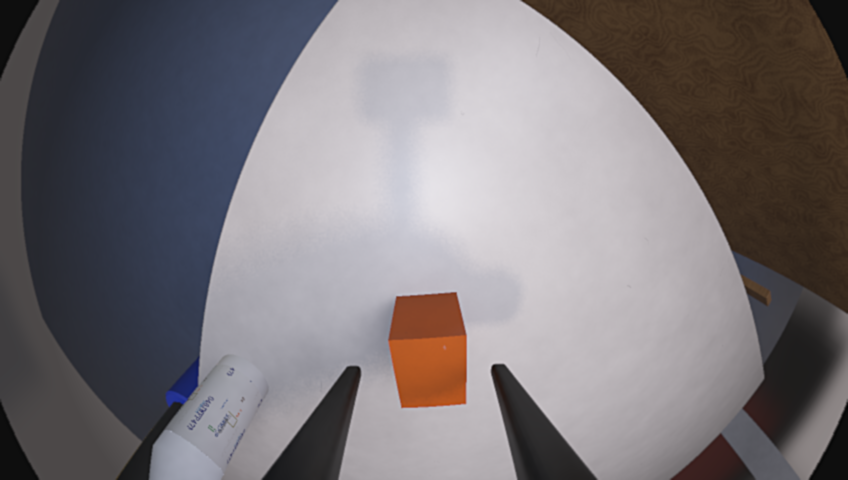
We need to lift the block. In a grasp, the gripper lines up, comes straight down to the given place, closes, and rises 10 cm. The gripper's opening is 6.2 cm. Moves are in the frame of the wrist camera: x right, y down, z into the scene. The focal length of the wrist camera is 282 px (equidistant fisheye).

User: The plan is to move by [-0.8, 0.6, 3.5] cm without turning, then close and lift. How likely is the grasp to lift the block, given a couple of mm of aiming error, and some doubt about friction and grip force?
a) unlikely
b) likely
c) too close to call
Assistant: c

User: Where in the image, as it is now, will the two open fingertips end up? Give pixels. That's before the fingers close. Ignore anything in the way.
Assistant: [361, 353] and [464, 352]

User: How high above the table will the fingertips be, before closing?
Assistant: 2.5 cm
